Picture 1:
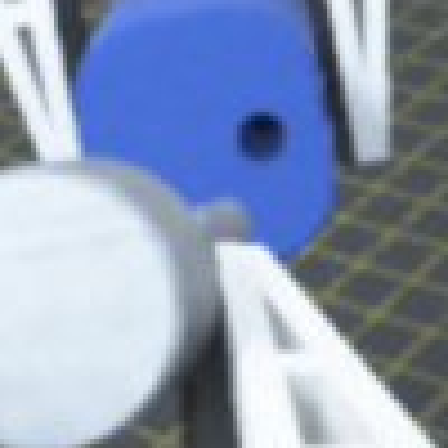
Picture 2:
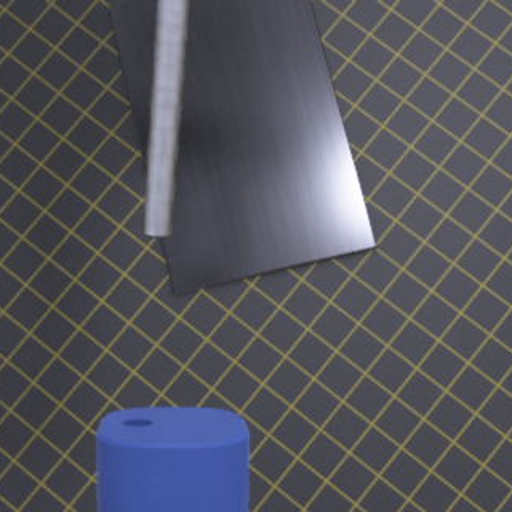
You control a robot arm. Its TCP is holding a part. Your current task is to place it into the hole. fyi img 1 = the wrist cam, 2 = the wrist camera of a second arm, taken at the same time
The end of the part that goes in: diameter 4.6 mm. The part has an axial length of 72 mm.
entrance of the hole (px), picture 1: [261, 137]
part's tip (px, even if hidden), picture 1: [224, 226]
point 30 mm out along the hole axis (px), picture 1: [259, 209]
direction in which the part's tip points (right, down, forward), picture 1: [0.18, 0.05, 0.98]
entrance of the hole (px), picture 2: [137, 422]
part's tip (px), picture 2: [156, 235]
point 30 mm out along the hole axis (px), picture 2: [136, 236]
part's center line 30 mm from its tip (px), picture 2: [171, 26]
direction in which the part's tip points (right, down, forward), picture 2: [-0.08, 0.92, 0.39]
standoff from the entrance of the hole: 30.1 mm
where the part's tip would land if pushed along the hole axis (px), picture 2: [157, 421]
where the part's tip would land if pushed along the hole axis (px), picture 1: [231, 151]

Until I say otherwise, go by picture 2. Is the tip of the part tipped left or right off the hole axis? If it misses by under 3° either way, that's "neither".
left

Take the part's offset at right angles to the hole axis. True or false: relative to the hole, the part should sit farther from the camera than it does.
False

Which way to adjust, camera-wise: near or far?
Near.

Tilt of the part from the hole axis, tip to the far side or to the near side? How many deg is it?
far side, 11°

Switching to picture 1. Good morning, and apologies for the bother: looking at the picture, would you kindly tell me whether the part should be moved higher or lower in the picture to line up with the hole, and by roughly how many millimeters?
Higher, by 1.5 mm

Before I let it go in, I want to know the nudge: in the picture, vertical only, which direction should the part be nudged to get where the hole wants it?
Up
